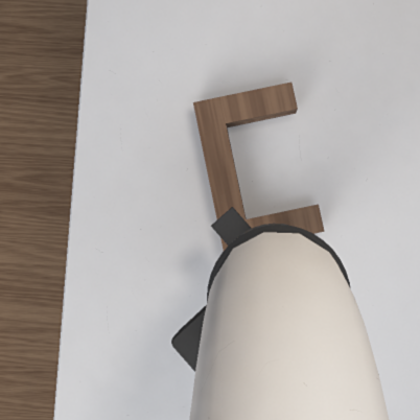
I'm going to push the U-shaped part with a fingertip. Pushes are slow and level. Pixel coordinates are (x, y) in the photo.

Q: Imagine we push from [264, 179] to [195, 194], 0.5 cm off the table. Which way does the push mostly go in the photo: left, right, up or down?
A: left

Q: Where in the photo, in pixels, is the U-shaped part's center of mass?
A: [246, 170]

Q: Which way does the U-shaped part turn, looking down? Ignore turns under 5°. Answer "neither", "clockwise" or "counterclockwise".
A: clockwise
